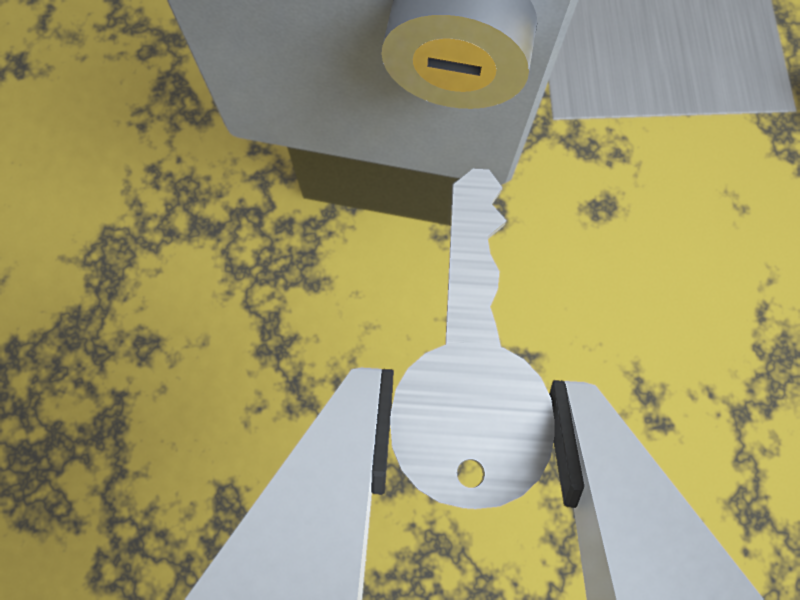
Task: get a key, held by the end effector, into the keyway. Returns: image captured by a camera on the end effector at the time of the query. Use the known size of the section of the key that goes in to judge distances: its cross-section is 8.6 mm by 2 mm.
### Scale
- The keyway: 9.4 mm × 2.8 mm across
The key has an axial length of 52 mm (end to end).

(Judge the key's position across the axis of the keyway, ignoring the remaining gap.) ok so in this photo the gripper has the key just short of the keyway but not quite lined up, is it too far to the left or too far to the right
too far to the right
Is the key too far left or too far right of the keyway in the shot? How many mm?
Right, 8 mm
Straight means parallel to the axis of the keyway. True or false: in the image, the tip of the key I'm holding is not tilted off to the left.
False
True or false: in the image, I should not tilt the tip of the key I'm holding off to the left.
True
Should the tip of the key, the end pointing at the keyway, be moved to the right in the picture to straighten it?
Yes
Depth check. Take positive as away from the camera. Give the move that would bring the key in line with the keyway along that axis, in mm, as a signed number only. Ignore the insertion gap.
+1
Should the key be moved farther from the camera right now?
Yes
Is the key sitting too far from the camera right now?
No
